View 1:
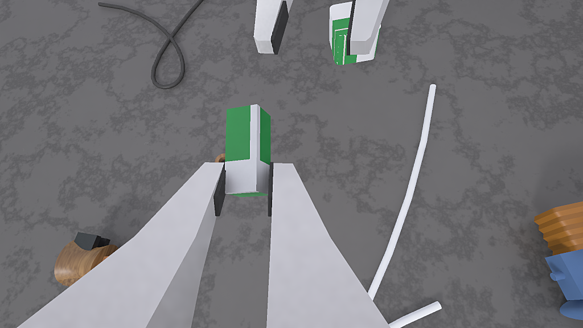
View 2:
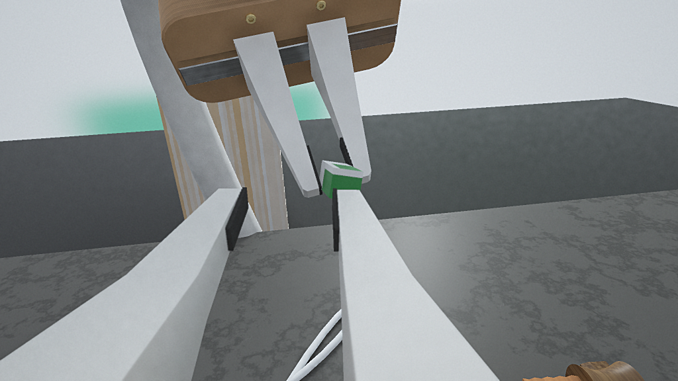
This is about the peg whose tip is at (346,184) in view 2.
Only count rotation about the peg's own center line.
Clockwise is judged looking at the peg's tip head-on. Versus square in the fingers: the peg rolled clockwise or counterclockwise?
Clockwise

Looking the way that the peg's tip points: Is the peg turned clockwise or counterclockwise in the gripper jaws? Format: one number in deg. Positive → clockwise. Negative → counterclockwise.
-22

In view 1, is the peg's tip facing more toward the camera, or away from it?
Away

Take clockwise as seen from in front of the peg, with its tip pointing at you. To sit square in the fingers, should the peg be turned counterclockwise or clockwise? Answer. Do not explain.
Counterclockwise

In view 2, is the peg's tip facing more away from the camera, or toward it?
Toward
